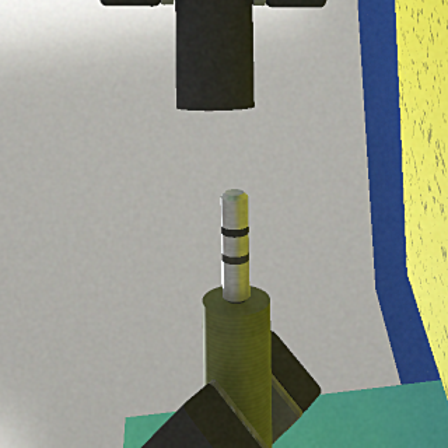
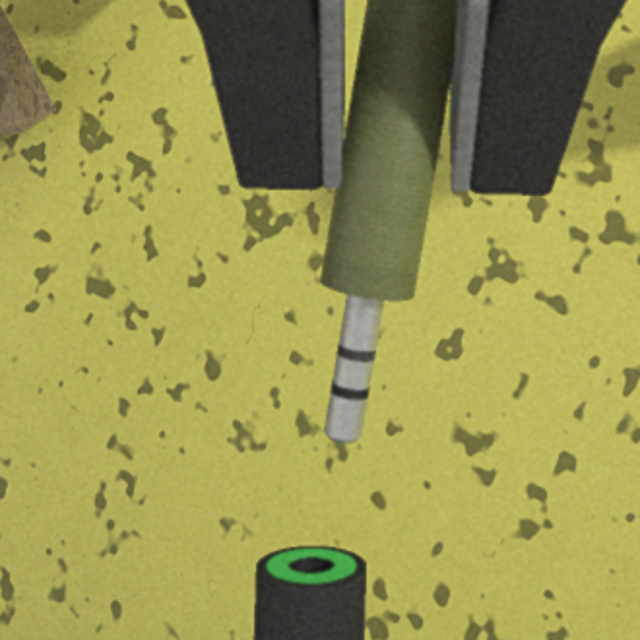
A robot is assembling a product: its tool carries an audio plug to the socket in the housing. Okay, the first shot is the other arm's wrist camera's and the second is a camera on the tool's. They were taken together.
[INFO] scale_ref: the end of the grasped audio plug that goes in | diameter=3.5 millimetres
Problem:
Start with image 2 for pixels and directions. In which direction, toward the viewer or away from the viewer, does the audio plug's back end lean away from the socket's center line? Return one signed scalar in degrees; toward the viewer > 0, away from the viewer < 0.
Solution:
4
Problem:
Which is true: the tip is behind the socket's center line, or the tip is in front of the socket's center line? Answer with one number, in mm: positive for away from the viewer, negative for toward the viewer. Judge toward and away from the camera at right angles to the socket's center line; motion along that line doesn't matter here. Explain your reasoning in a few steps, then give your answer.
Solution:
Image 2: tip at [341, 439], socket at [311, 565]
Image 1: tip at [234, 192], socket at [215, 107]
Let g be the gap along the axis, d the offset away from image 2's camera, and s the offset to the right in image 2
s ≈ 2.4 mm
In image 2 it looks 10.6 mm out along the axis: 0.94 g + 0.35 d = 10.6
In image 1 it looks 2.3 mm across the axis (right is positive): 0.89 d + 0.46 s = 2.3
Solving: g = 10.8 mm, d = 1.3 mm
=> 1.3
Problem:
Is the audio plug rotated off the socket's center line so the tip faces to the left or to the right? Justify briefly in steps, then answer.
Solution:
Tip at [341, 439]
30 mm back along its center line: [396, 114]
If it were straight, that would be at [350, 109]
The difference has a component of 45.1 px to the right
At about 10.95 px/mm, that's 45.1 / 10.95 = 4.1 mm
Its back end leans asin(4.1 / 30) = 8° that way, so its tip points to the left
=> left
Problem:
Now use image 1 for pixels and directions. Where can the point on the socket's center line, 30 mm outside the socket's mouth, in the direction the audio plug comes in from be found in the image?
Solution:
[218, 353]
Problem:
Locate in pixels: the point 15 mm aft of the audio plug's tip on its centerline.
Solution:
[236, 307]
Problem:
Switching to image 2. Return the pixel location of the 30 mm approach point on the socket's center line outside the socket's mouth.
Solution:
[321, 228]
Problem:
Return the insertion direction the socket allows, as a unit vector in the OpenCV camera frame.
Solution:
[-0.03, 1.00, -0.04]
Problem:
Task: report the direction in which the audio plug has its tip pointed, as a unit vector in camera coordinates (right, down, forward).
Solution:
[-0.17, 0.99, 0.02]
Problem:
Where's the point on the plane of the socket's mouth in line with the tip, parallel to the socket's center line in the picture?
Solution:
[338, 559]
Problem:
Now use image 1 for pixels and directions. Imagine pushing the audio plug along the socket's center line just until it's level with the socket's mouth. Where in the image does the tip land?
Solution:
[233, 105]
